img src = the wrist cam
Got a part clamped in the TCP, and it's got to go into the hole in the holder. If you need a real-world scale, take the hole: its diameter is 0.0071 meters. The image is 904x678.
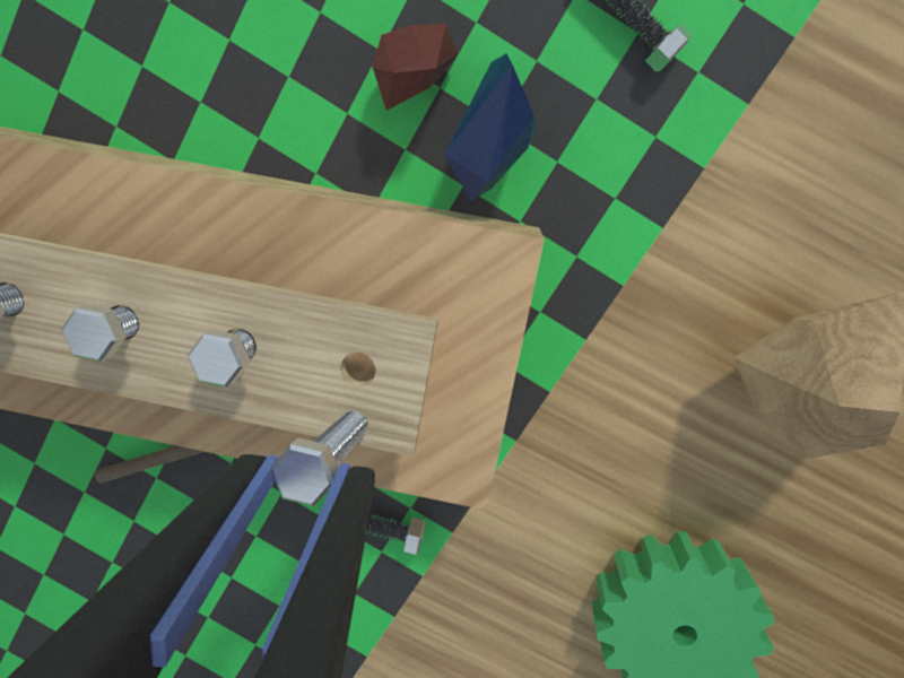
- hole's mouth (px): (357, 369)
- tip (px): (354, 424)
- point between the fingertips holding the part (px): (309, 469)
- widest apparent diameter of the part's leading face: 29 px
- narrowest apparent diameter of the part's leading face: 27 px
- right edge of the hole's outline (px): (375, 370)
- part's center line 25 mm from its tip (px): (309, 468)
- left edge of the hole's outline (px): (340, 369)
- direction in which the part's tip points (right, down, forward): [0.15, -0.16, 0.98]
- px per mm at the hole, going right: 5.0
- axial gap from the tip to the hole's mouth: 0.4 mm
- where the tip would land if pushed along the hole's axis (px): (354, 423)
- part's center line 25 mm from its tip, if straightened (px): (318, 479)
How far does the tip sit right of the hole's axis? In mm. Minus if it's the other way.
-1.0
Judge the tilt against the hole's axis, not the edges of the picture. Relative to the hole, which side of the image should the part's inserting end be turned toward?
Left
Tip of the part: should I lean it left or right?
Left.
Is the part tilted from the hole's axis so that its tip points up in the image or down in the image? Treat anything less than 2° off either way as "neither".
down
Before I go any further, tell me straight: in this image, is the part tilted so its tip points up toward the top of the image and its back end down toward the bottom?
No
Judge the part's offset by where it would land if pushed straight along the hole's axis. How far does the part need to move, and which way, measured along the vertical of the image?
11.4 mm toward the top
